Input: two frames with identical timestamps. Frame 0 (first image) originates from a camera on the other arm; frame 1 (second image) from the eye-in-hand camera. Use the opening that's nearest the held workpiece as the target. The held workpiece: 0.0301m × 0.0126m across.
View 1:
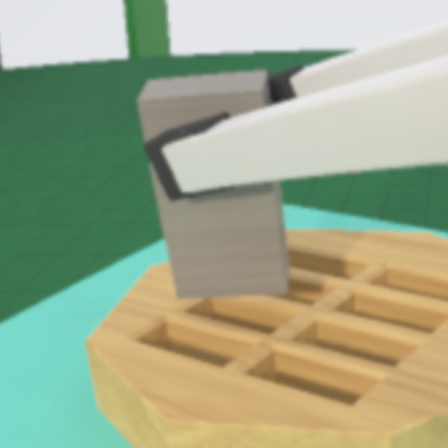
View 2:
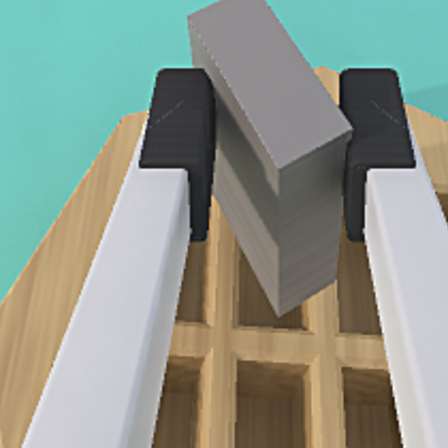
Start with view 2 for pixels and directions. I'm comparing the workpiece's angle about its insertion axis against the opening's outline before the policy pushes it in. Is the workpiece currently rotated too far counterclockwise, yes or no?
Yes.

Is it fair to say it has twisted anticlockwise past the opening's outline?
Yes

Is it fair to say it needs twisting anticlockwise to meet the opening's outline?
No

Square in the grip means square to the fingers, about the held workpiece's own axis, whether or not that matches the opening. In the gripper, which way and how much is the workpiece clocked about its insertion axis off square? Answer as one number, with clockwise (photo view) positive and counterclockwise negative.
-29.9°

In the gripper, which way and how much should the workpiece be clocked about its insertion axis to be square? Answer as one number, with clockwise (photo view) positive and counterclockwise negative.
29.9°

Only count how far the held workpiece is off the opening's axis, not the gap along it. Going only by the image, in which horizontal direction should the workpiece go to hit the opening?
Rightward

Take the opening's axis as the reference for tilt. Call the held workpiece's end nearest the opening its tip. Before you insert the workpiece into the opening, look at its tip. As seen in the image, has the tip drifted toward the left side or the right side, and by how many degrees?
The right side, 8.4 degrees

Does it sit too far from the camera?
No.

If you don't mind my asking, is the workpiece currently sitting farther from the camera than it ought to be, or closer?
closer

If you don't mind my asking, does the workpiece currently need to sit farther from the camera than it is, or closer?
farther

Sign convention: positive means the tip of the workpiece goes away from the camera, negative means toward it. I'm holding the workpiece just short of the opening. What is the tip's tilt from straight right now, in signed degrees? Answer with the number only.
7.7
